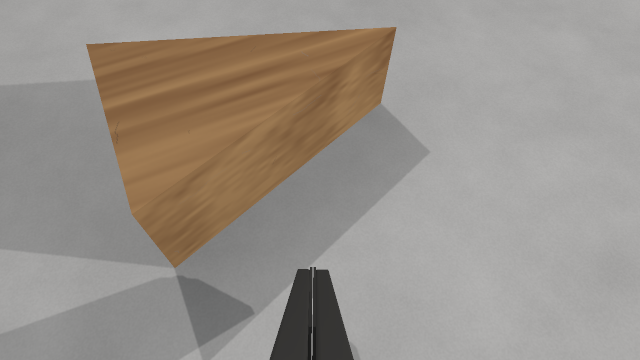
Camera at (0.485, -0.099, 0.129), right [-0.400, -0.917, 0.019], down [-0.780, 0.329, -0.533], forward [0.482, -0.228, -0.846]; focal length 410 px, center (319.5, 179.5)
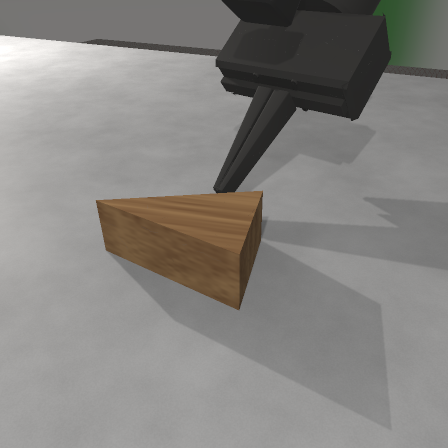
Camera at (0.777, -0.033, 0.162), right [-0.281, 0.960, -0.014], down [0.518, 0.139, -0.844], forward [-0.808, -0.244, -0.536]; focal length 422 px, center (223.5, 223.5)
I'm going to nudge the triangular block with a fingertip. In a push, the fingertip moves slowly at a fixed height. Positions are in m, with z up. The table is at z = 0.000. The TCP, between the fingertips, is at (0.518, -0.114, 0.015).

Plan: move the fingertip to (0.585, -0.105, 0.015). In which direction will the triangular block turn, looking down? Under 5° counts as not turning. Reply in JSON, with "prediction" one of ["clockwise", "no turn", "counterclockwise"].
{"prediction": "clockwise"}

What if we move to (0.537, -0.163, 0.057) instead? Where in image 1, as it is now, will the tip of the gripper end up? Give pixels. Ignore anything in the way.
(468, 85)
